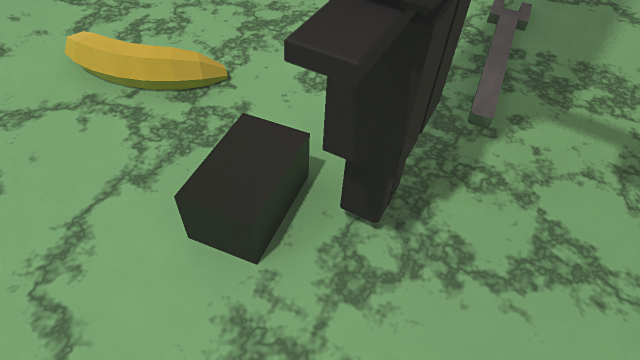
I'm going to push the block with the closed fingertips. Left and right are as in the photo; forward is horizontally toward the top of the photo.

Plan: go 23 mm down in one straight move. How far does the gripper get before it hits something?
About 9 mm
